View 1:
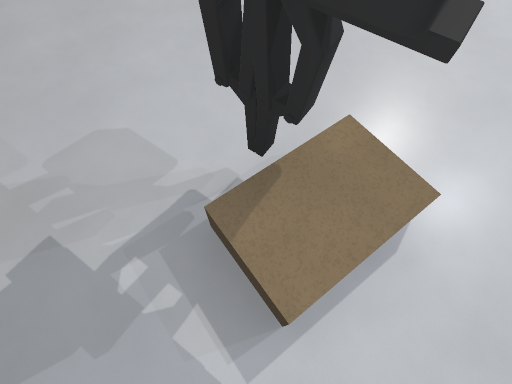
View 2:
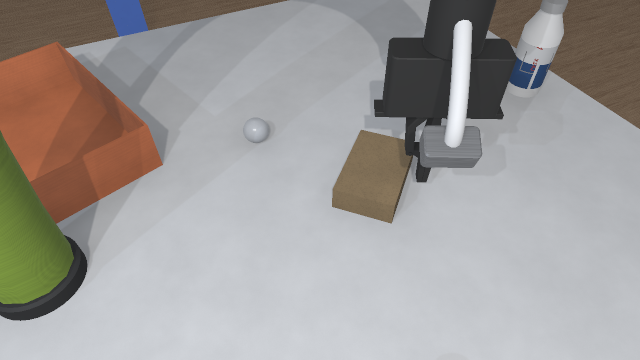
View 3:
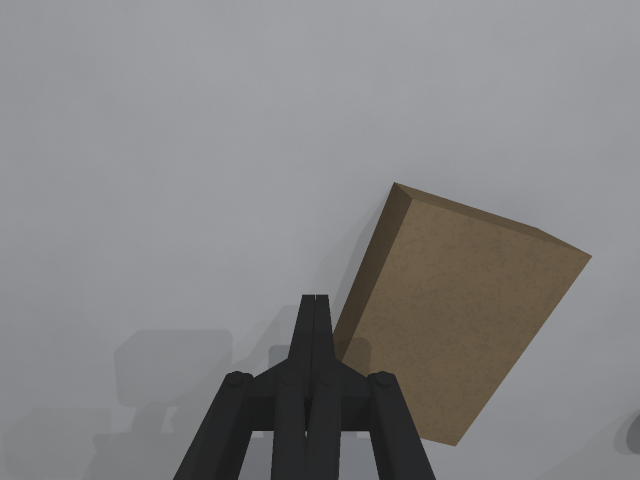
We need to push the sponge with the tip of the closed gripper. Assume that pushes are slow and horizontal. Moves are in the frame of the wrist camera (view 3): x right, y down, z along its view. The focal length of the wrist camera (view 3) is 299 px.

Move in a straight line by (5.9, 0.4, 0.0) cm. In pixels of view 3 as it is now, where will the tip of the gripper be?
(452, 316)

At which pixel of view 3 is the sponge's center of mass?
(426, 322)

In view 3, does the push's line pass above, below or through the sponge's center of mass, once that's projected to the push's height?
Above it

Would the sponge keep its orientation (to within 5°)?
No.

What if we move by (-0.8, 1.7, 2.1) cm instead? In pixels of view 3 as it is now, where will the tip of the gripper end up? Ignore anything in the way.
(299, 332)

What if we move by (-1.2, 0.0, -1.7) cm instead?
(282, 317)

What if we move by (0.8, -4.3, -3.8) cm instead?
(339, 195)

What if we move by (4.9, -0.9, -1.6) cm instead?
(446, 292)
